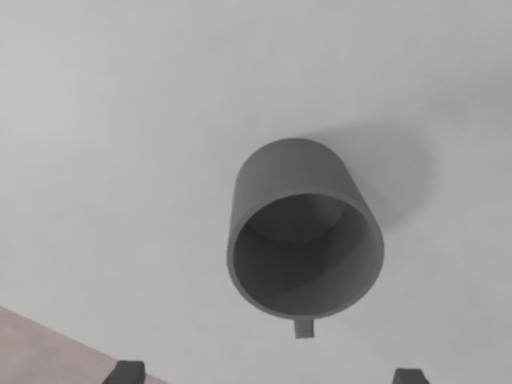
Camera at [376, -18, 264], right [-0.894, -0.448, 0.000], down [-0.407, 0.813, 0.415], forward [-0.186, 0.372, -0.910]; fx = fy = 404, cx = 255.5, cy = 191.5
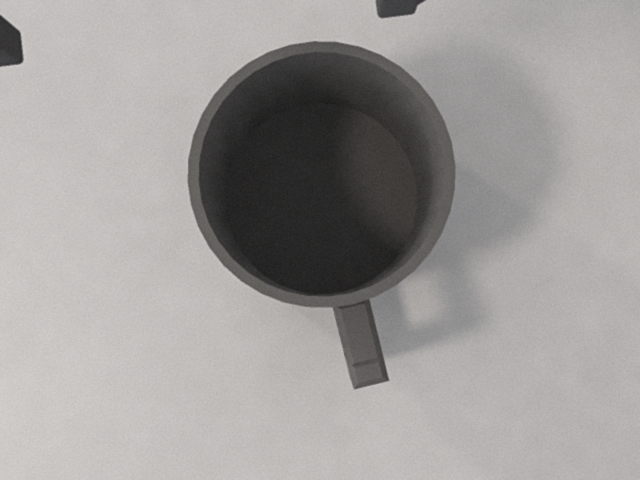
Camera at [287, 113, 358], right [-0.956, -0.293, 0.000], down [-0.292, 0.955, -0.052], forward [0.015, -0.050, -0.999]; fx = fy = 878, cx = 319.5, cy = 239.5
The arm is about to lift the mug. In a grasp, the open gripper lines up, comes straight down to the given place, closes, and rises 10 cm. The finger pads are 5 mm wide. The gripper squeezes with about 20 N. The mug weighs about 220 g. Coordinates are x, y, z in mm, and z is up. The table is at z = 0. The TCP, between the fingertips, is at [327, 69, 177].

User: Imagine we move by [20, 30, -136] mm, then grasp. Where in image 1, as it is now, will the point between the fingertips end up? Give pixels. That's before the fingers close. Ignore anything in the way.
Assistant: [212, 213]

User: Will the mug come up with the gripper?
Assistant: Yes.

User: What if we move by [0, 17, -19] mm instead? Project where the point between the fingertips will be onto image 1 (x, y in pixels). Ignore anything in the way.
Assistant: [246, 359]
